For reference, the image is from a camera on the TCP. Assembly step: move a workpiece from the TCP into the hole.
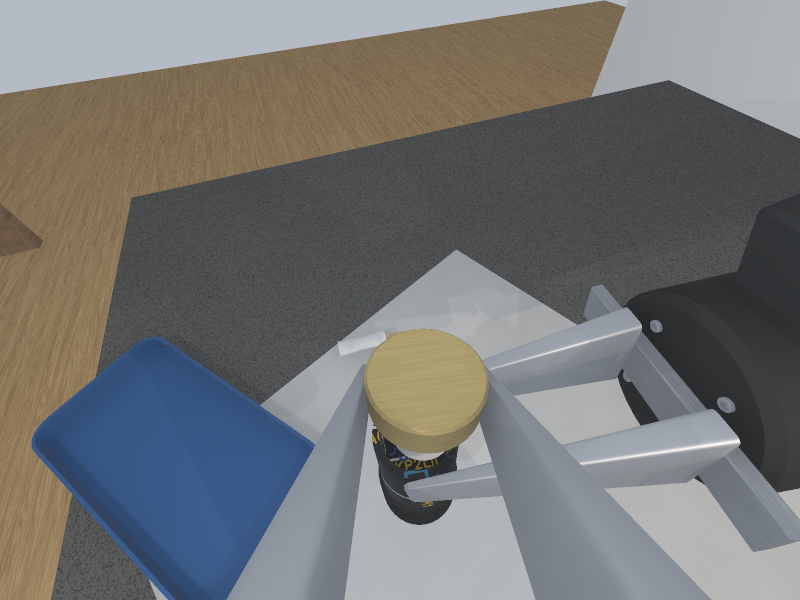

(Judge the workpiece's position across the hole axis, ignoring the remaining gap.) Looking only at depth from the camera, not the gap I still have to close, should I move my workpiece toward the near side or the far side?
Toward the near side.
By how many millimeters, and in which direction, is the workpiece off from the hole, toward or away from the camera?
1 mm away from the camera
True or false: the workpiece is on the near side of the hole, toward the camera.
False
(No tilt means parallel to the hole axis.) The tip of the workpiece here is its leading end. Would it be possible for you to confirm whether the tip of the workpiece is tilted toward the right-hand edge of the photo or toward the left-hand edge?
It is tilted toward the left-hand edge.
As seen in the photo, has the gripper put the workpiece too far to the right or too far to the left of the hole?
It has put it too far to the right.
